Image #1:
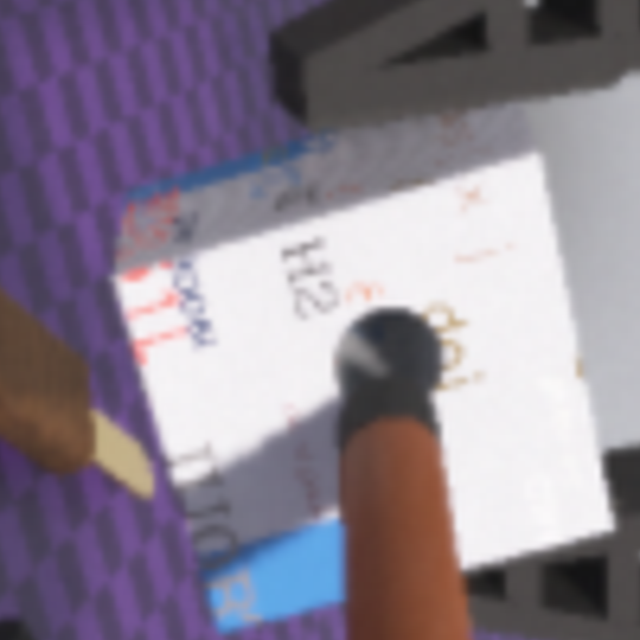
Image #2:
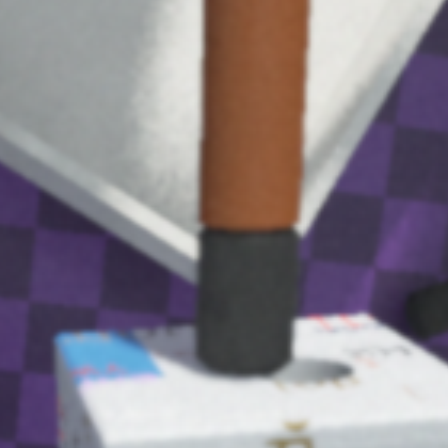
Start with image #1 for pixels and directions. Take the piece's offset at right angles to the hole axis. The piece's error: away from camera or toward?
Away from the camera.
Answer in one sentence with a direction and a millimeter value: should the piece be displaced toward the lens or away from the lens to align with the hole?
It should be displaced 5.0 mm toward the lens.
